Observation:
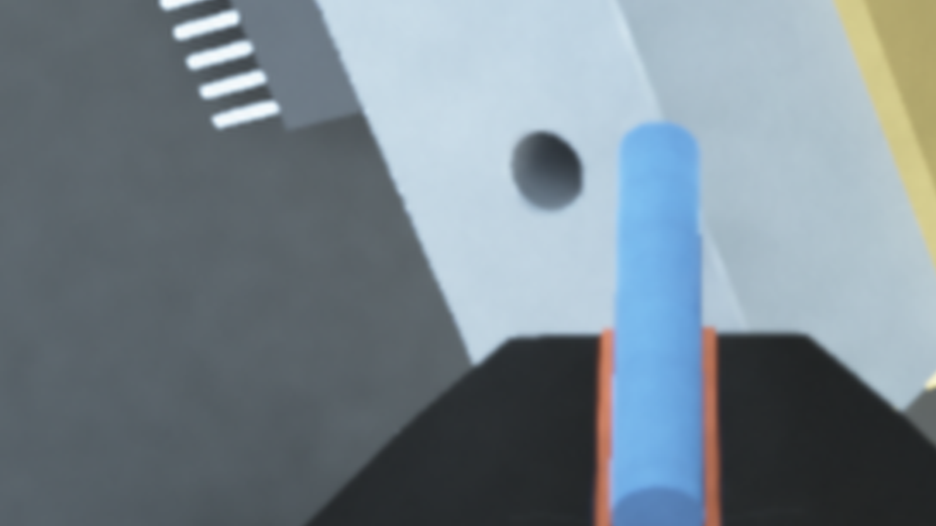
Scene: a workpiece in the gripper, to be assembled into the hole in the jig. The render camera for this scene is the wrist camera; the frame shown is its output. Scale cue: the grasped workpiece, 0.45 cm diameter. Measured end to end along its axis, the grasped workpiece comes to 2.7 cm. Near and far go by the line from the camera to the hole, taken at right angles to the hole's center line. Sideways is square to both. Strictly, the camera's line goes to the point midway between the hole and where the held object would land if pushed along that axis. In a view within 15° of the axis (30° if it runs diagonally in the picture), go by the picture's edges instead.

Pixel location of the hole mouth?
(544, 172)
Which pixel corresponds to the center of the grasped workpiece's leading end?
(659, 153)
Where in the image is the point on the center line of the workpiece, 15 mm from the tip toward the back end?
(658, 344)
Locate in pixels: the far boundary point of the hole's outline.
(514, 190)
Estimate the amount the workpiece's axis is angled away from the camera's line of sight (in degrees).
40
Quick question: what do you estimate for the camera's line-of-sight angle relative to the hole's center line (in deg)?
32
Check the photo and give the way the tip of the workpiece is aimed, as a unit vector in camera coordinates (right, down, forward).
[-0.04, -0.74, 0.67]
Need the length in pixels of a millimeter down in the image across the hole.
17.7
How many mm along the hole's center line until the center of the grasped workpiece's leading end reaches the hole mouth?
3 mm
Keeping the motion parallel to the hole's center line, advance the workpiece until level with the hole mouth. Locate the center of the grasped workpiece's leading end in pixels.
(682, 138)
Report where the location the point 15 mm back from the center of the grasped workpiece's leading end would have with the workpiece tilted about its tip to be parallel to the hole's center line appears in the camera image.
(530, 232)
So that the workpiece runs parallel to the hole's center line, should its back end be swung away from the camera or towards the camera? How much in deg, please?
7 degrees away
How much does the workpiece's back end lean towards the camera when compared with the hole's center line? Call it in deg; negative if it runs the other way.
7
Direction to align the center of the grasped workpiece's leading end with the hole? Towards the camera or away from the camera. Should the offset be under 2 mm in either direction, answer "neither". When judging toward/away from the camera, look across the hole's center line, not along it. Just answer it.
Away
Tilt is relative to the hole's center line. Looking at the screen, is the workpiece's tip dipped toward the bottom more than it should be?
No
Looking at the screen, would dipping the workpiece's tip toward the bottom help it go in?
Yes
